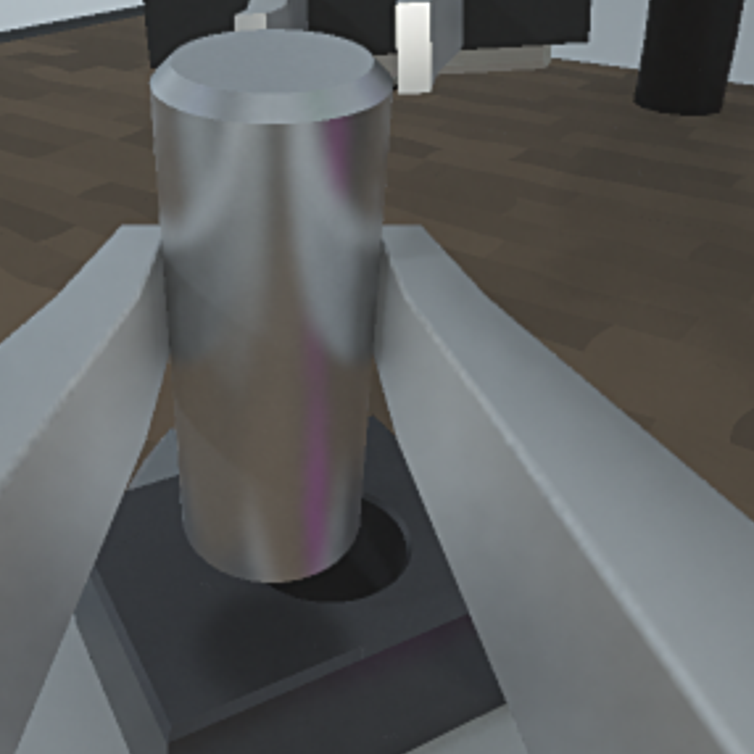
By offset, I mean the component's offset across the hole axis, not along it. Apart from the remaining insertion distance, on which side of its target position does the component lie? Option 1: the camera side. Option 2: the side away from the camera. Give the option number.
1
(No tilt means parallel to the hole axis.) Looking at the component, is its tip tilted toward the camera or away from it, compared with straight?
away
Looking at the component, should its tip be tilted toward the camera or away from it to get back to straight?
toward
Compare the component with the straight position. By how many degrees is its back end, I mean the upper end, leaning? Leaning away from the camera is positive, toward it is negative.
-5.4°
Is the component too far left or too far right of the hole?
left
